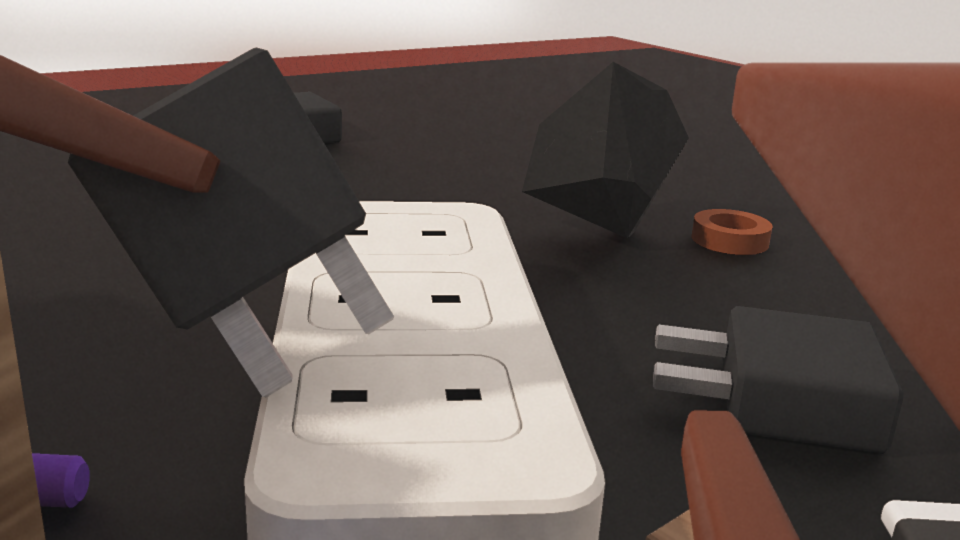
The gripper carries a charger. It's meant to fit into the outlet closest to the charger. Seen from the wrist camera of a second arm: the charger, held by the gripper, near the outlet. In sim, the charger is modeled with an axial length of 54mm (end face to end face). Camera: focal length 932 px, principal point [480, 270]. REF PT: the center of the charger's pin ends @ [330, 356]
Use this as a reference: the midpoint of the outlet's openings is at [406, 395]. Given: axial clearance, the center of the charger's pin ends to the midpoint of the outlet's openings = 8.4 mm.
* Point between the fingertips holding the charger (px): [219, 177]
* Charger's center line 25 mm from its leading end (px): [258, 243]
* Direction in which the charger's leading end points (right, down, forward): [0.50, 0.85, 0.16]
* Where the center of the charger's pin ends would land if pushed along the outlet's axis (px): [330, 395]
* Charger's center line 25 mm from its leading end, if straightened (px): [328, 231]
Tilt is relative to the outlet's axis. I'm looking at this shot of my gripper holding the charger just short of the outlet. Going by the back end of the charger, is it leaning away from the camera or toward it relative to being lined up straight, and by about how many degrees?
Away from the camera, 16°
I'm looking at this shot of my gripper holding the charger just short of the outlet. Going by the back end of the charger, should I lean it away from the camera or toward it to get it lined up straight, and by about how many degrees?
Toward the camera, 16°
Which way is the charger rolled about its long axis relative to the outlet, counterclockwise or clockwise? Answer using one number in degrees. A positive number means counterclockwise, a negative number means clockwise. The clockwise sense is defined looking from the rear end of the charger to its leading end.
9
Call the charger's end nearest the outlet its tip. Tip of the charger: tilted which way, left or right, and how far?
31° to the right
